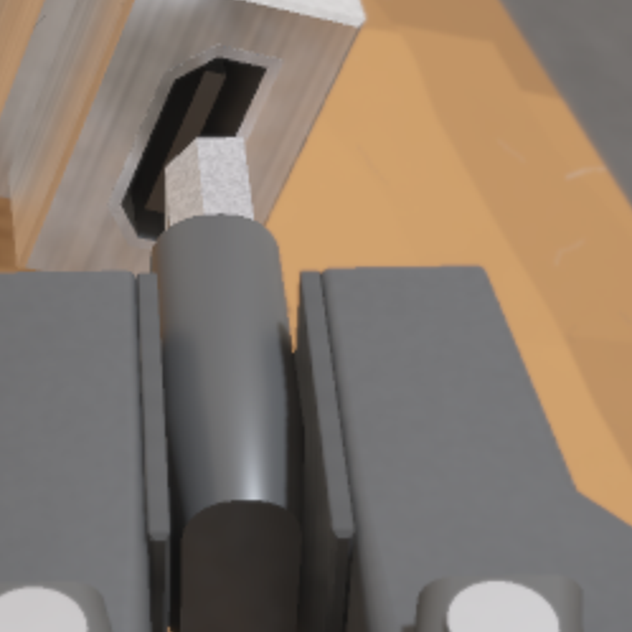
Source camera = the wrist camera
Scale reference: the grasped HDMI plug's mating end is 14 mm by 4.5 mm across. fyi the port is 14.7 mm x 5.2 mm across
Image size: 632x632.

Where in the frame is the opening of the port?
(186, 151)
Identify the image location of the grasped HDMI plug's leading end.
(201, 228)
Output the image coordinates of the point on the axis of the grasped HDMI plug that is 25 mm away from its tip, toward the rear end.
(233, 540)
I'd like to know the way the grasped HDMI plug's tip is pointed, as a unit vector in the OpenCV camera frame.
[-0.02, -0.61, 0.79]
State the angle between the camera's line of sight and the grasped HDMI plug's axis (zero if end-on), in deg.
40 degrees
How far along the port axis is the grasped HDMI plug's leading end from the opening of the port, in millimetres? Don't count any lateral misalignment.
7.4 mm
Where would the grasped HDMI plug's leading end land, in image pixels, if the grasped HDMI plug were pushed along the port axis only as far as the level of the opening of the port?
(187, 152)
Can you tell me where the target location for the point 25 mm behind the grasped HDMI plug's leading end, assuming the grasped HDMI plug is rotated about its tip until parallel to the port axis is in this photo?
(261, 541)
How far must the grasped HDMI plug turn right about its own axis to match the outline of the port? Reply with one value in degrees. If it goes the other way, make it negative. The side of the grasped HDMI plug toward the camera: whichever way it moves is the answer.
+19
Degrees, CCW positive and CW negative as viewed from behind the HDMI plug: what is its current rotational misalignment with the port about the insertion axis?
19°
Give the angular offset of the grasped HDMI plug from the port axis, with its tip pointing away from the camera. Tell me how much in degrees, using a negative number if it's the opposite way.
+1
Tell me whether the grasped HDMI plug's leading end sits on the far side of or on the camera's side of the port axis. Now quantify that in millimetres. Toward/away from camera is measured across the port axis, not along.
far side, 0.1 mm
